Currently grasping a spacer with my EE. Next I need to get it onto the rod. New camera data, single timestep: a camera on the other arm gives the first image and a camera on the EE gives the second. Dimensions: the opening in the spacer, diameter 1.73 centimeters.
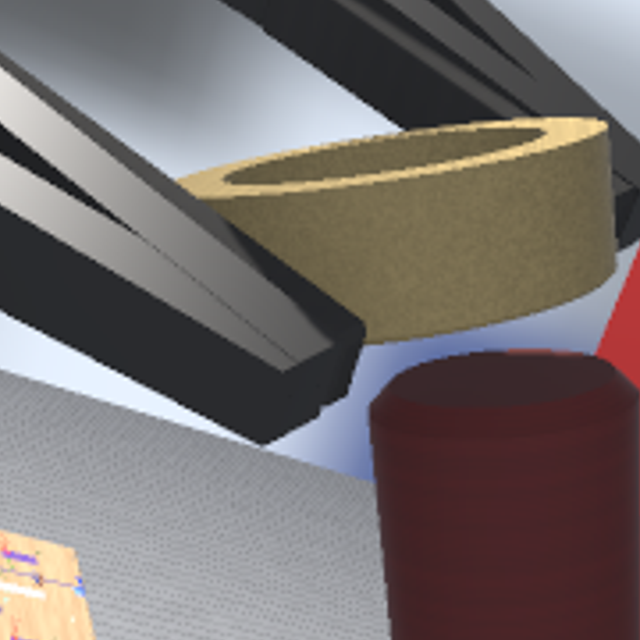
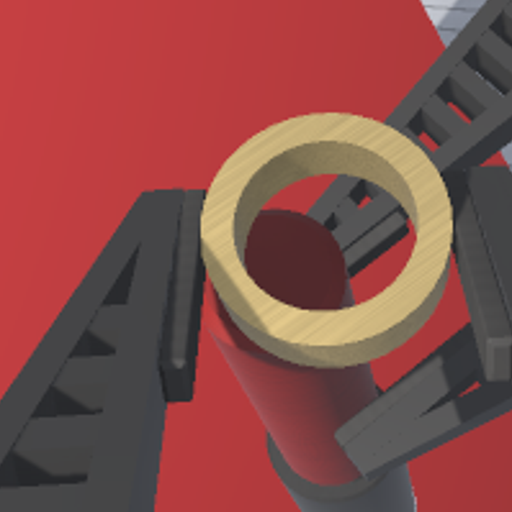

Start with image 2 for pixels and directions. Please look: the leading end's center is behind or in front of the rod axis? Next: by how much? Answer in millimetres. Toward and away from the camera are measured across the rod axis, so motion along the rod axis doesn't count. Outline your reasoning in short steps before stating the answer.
Image 2: leading end at (330, 251), rod at (267, 272)
Image 1: leading end at (404, 296), rod at (501, 376)
Let g be the gap along the axis, d the offset away from image 2's camera, and s the offset to the right in image 2
s ≈ 6.9 mm
In image 2 it looks -0.5 mm out along the axis: 0.43 g + 0.9 d - 0.06 s = -0.5
In image 1 it looks 4.6 mm out along the axis: 0.97 g - 0.08 d - 0.23 s = 4.6
Solving: g = 6.1 mm, d = -3.0 mm
Final answer: In front, 3.0 mm
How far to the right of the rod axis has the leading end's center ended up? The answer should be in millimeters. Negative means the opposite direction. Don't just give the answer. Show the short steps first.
Leading end at (330, 251), rod at (267, 272)
Gap along the axis ≈ 6.1 mm
Pushed straight on, it lands at (337, 276)
Its miss has a component of 65.6 px to the right
Scale that way ≈ 9.56 px/mm
Offset = 65.6 / 9.56 = 6.9 mm
Final answer: +6.9
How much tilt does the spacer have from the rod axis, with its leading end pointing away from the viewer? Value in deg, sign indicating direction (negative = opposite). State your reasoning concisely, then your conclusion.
Leading end at (330, 251)
10 mm back along its center line: (322, 210)
If it were straight, that would be at (318, 205)
The difference has a component of 5.6 px toward the viewer
At about 9.72 px/mm, that's 5.6 / 9.72 = 0.6 mm
Its rear end leans asin(0.6 / 10) = 3° that way, so its leading end points away from the viewer
Final answer: +3
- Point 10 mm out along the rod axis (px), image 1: (491, 199)
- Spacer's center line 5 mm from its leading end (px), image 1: (390, 200)
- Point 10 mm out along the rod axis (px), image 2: (250, 231)
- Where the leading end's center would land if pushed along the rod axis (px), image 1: (413, 406)
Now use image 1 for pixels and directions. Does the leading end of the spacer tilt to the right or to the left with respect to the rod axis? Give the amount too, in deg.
Right, 3°
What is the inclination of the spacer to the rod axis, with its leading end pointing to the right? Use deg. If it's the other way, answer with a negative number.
+3
